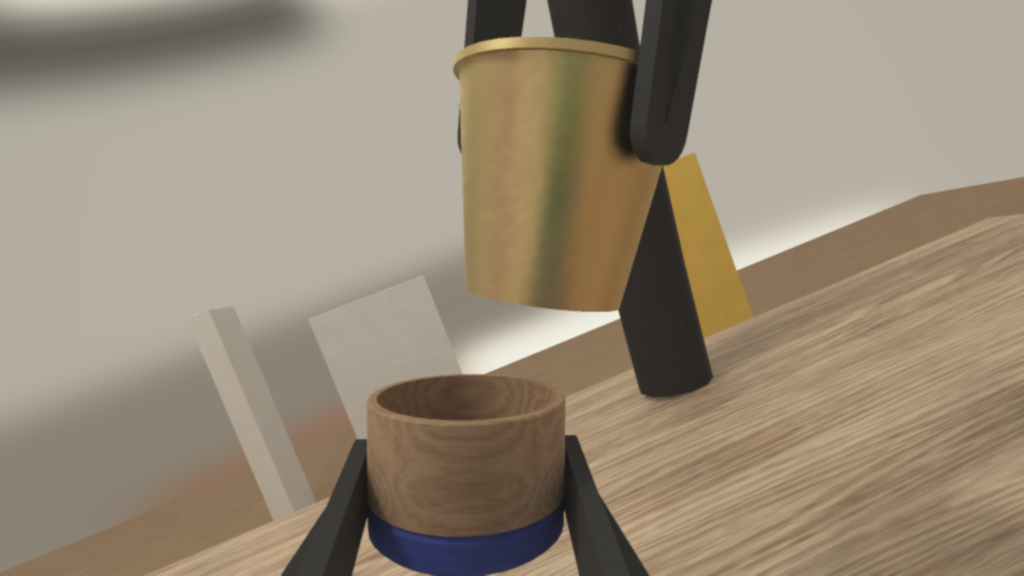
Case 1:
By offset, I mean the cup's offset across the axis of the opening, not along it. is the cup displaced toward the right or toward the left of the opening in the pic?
toward the right

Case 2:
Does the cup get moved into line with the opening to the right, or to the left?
left

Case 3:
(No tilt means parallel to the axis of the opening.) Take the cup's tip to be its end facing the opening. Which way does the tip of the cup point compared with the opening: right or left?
Left

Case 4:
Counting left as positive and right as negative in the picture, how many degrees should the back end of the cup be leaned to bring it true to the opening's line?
7°

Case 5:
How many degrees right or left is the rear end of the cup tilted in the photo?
7° right.

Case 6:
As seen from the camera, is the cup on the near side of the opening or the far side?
far

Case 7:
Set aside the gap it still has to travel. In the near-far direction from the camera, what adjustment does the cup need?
Move it nearer the camera.

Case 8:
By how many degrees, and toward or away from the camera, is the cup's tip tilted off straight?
3 degrees, away from the camera.

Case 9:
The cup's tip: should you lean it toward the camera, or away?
toward

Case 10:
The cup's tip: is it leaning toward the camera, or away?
away
